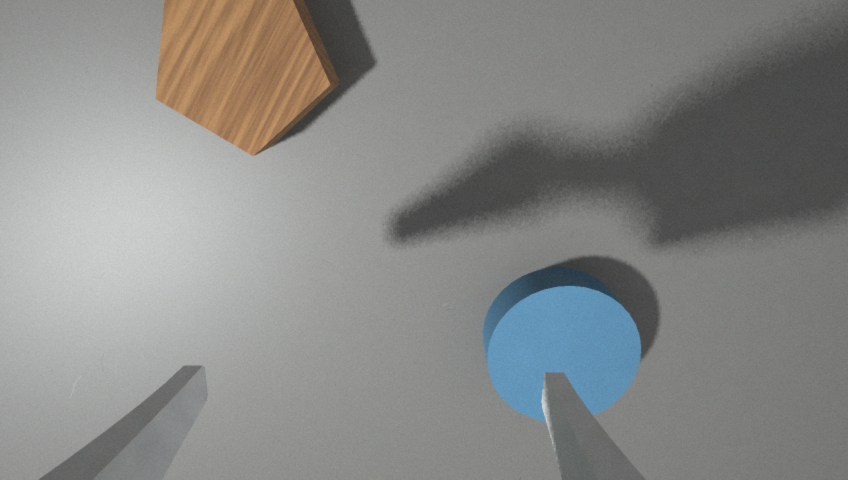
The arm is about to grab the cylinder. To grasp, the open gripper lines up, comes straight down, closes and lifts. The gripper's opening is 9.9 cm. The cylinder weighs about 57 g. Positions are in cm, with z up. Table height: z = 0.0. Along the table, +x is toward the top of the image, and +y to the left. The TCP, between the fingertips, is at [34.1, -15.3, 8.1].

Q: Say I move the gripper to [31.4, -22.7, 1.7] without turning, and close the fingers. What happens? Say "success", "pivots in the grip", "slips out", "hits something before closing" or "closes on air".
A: success
